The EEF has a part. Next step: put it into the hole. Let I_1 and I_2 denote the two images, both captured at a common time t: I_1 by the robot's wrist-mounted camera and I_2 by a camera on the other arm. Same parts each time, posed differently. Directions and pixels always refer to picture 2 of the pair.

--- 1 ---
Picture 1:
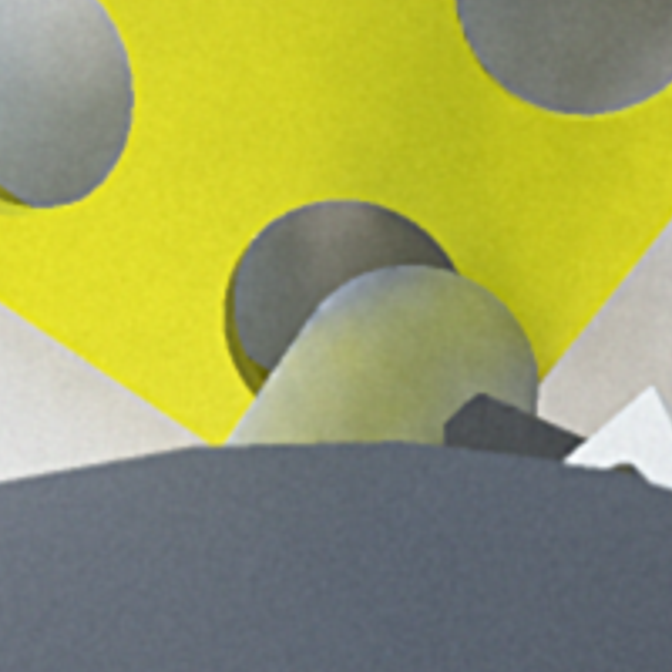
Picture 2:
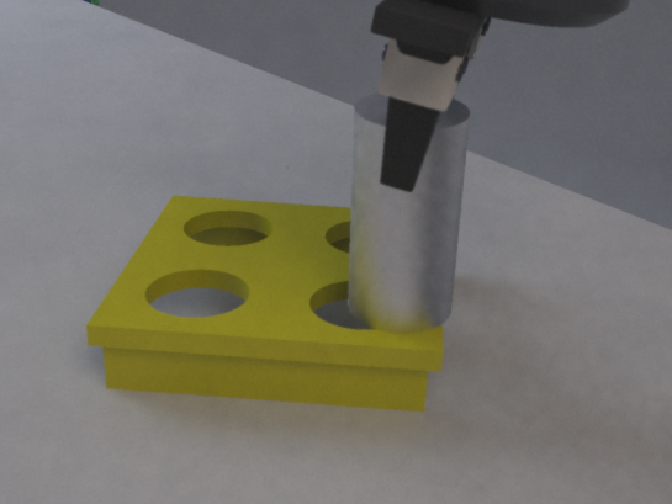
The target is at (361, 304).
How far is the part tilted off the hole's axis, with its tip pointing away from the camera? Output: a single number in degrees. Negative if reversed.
3
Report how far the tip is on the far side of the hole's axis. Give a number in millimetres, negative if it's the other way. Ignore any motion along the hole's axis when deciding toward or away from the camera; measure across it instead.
-1
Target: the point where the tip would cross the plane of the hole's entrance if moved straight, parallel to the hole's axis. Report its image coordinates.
(399, 308)

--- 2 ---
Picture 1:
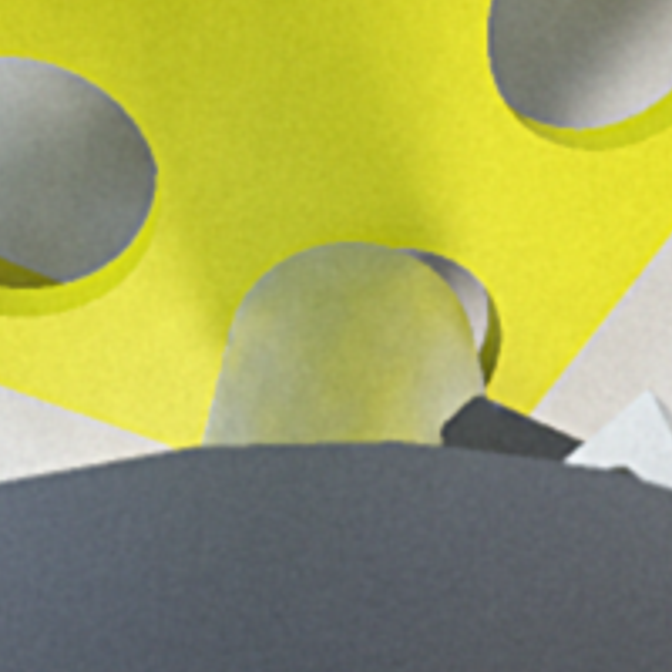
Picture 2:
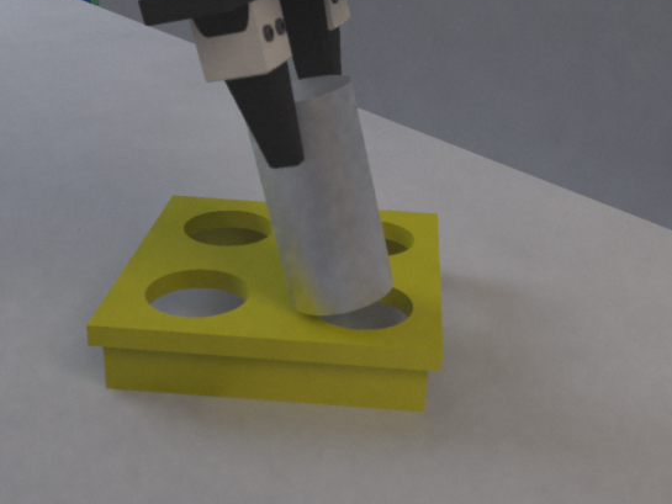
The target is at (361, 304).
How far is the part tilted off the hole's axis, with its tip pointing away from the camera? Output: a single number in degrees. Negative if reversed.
-3
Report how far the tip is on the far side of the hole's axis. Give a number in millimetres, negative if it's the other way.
0
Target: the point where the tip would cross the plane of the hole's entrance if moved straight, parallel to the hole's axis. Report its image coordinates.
(342, 303)

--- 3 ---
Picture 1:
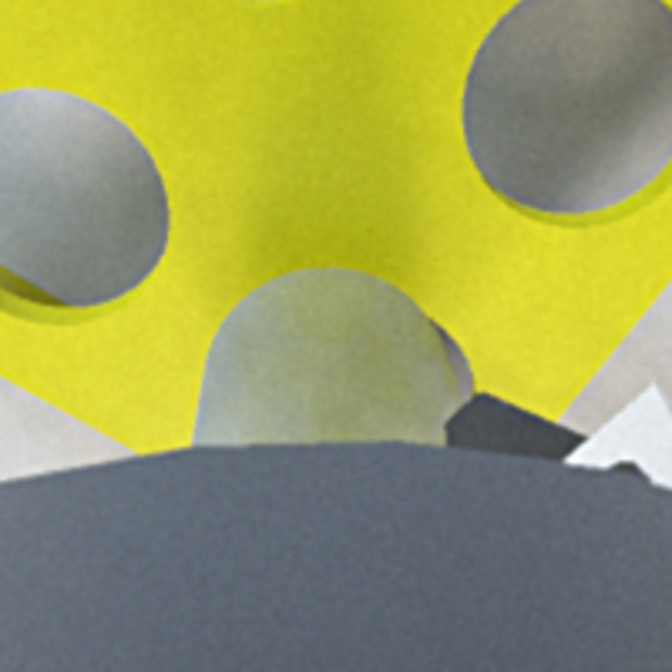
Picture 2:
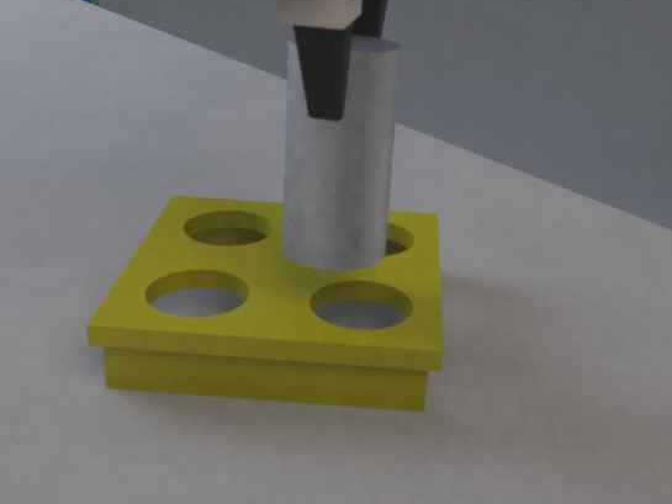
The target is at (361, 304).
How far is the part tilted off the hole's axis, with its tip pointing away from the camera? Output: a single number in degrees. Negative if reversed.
-4
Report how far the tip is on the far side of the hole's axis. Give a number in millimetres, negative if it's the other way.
5
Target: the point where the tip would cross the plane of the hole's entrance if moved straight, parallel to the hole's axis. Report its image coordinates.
(331, 294)

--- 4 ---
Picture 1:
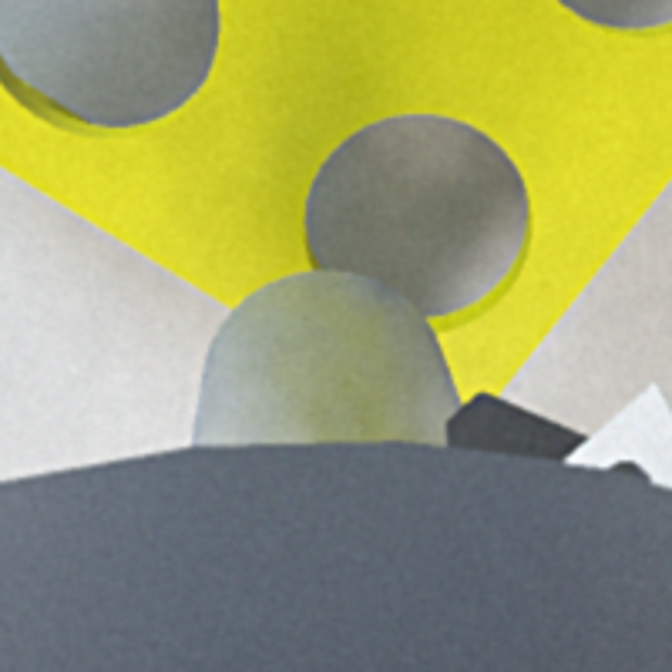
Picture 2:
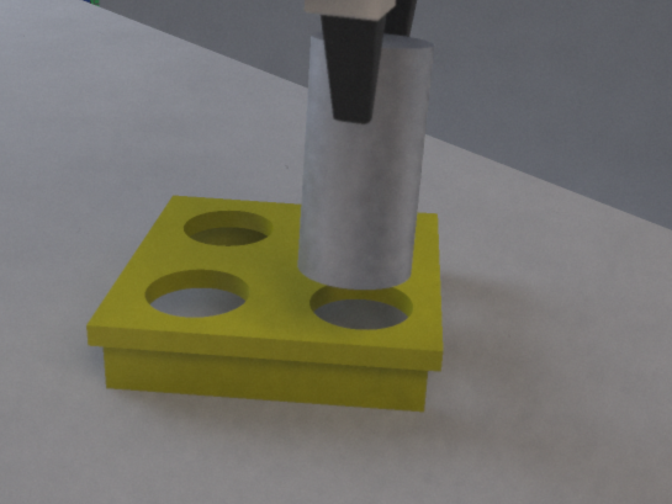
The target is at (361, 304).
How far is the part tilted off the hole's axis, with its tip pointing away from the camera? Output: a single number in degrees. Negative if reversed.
-5
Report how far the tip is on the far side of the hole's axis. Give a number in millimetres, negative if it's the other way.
-18
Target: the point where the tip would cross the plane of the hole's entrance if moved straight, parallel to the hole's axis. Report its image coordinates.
(351, 334)
